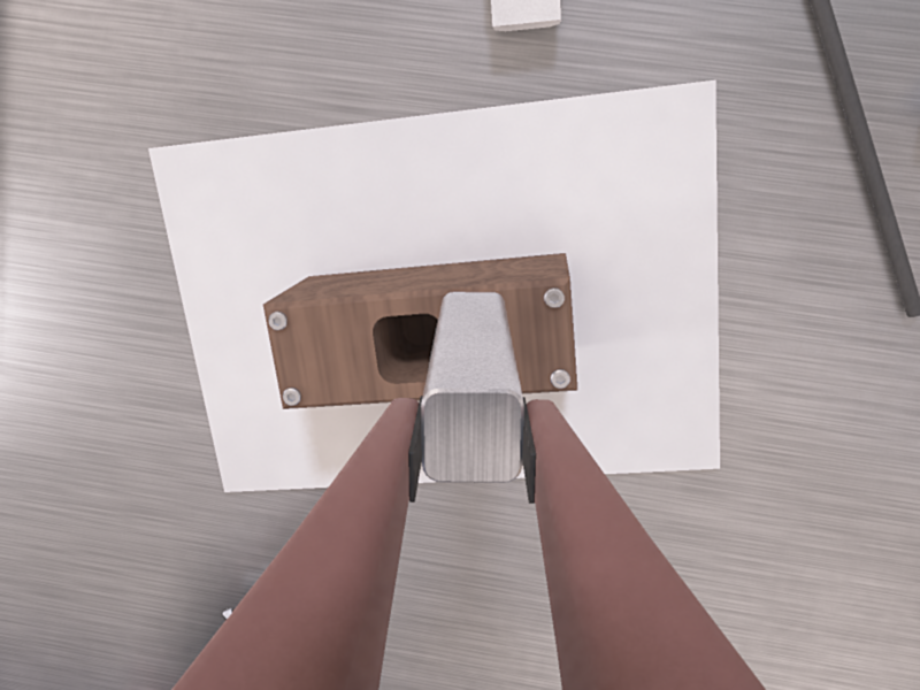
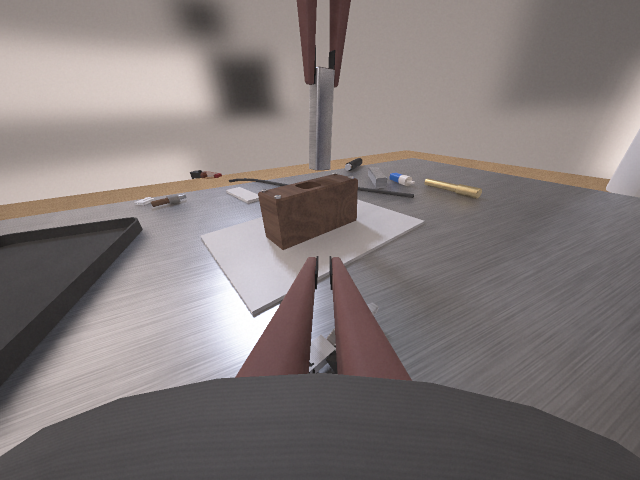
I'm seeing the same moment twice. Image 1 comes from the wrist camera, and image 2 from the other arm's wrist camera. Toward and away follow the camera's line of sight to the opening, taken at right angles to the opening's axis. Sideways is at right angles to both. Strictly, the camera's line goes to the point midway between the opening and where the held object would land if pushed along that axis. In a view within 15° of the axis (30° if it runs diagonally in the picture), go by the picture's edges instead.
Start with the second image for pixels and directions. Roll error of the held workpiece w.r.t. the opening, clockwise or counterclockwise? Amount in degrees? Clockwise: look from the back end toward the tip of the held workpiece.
clockwise, 6°

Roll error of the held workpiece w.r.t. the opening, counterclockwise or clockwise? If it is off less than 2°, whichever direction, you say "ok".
clockwise

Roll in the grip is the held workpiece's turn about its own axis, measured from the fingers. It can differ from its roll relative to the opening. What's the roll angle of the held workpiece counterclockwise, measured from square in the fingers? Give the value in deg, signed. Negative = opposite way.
0

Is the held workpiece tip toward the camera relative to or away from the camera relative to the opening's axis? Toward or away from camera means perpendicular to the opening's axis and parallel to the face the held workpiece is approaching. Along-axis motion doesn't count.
away

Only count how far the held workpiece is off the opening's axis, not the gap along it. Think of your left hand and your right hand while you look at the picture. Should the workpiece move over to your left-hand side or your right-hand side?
It should move over to the left-hand side.

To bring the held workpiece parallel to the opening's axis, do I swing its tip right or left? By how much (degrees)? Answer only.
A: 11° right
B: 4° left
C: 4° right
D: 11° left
C

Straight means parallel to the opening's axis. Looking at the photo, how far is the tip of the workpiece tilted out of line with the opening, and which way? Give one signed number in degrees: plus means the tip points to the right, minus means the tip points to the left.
-4°

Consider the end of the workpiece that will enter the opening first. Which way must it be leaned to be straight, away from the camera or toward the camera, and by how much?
Away from the camera, 3°

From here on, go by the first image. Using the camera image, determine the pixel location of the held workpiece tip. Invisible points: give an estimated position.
(473, 322)

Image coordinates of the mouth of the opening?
(409, 349)

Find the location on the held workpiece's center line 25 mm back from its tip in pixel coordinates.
(473, 344)

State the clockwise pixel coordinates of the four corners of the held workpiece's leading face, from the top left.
(444, 293), (502, 294), (501, 350), (444, 350)

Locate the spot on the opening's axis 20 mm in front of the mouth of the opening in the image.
(397, 368)

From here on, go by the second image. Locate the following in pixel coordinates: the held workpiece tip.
(319, 169)

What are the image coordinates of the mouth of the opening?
(308, 185)

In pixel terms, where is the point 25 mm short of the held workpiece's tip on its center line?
(320, 144)

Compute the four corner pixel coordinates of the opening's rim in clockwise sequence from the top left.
(292, 185), (310, 180), (324, 184), (305, 189)

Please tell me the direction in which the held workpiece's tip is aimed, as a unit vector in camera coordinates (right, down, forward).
[-0.02, 0.90, 0.44]

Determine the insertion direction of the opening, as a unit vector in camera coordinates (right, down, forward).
[0.05, 0.87, 0.49]

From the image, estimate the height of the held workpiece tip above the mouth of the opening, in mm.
11 mm

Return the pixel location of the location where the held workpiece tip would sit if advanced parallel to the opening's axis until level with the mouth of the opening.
(320, 179)

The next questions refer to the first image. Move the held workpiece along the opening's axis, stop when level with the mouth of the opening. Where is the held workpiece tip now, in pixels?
(476, 313)

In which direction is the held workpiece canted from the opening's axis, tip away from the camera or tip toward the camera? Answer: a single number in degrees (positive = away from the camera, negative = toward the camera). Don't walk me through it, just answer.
+3
